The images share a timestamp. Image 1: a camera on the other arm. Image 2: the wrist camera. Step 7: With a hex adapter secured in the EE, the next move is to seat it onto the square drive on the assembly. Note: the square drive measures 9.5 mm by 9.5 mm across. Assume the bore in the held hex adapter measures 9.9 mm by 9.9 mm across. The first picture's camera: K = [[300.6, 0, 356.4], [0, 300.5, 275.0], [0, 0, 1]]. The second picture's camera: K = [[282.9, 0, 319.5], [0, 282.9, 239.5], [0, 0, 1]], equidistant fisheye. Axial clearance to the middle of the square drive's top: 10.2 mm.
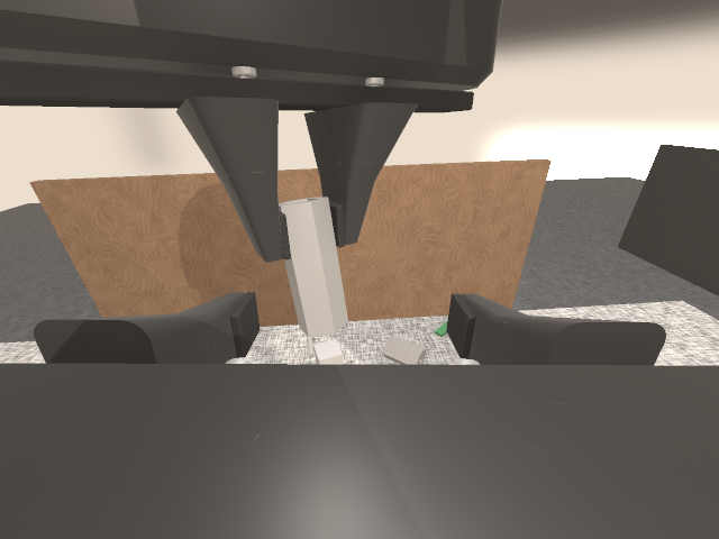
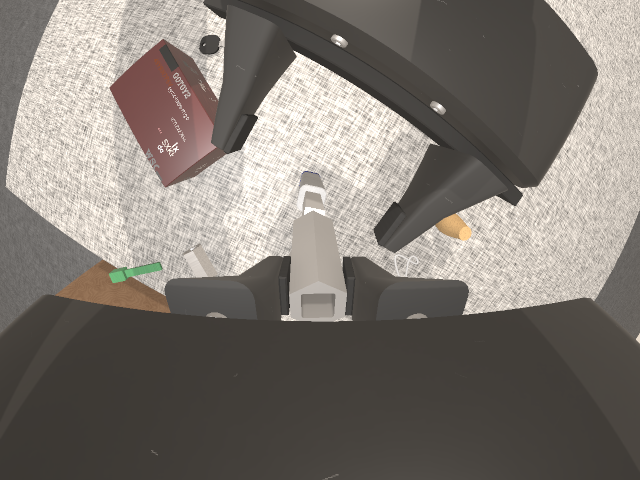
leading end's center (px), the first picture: (324, 325)
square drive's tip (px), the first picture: (327, 349)
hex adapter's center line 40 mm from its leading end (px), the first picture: (304, 222)
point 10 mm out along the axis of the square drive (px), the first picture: (325, 329)
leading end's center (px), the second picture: (312, 229)
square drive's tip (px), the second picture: (313, 218)
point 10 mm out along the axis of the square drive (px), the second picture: (314, 224)
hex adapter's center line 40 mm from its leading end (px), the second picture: (316, 290)
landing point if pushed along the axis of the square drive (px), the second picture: (312, 223)
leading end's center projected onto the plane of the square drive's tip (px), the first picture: (326, 345)
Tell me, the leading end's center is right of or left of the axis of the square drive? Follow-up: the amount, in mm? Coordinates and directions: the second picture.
left, 0.7 mm
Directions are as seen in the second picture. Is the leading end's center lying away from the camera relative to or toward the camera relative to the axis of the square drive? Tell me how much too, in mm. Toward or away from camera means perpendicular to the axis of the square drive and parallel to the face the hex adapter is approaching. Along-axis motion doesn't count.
away, 2.4 mm
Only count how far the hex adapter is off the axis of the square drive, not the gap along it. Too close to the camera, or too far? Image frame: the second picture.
Too far.
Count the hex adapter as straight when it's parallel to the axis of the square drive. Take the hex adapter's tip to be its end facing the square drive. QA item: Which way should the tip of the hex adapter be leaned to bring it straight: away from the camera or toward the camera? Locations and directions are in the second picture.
The tip should be leaned 11° away from the camera.
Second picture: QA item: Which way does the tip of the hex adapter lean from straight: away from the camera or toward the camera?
The tip leans 11° toward the camera.
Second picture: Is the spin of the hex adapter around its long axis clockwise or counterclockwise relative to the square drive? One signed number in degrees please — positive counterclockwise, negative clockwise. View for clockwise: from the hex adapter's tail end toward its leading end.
12
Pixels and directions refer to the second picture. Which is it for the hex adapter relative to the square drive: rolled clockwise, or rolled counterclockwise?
counterclockwise
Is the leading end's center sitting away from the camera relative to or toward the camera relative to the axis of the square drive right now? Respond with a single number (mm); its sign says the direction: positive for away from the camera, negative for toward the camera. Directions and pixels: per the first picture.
2.4
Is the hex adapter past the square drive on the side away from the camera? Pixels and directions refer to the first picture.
Yes
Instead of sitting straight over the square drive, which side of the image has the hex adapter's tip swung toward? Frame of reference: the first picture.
Right
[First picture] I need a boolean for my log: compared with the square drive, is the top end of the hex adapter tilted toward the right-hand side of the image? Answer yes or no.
no
